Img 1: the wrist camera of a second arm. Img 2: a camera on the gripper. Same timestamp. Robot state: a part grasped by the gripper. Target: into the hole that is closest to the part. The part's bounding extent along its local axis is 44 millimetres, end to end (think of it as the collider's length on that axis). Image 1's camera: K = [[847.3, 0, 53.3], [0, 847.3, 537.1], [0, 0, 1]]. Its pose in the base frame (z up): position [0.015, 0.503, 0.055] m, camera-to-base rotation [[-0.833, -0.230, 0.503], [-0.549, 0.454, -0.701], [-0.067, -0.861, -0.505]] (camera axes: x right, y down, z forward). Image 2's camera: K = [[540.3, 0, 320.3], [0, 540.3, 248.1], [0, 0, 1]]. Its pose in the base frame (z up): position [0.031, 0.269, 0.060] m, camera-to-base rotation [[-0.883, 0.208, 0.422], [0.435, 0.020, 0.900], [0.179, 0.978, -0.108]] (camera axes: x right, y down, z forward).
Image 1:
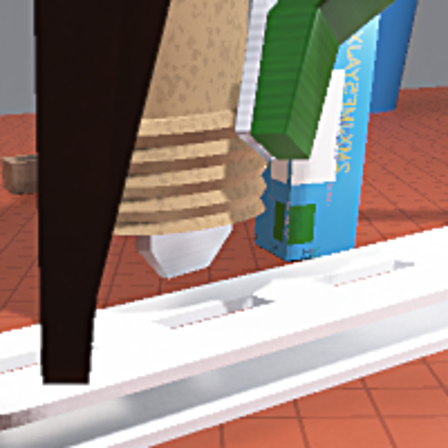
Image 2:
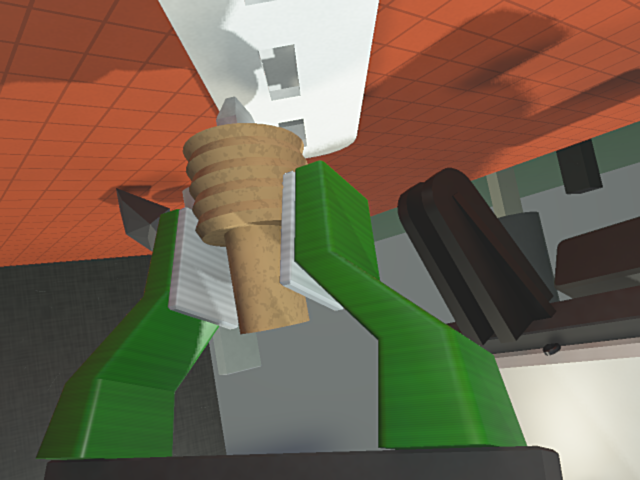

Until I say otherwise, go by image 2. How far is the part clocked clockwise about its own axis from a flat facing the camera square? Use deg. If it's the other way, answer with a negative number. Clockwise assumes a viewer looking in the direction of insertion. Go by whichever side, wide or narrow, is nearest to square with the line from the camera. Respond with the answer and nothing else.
-14
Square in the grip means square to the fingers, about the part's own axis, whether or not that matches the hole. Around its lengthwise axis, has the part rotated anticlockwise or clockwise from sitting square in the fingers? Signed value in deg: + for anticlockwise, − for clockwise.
-21
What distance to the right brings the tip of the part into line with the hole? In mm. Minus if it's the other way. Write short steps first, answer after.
Tip at [238, 106], hole at [281, 75]
Gap along the axis ≈ 5.2 mm
Pushed straight in, it lands at [234, 82]
Its miss has a component of 47.3 px to the left
Scale that way ≈ 4.95 px/mm
Offset = 47.3 / 4.95 = 9.6 mm
Answer: 9.6
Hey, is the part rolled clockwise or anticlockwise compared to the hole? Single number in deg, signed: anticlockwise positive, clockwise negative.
9
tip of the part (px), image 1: [184, 271]
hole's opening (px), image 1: [214, 311]
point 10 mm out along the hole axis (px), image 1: [216, 253]
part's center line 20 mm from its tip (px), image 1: [186, 153]
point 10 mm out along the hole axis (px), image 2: [290, 122]
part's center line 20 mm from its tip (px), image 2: [255, 203]
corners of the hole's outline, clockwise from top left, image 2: [257, 50], [294, 44], [300, 95], [271, 101]
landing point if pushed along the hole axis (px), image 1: [184, 300]
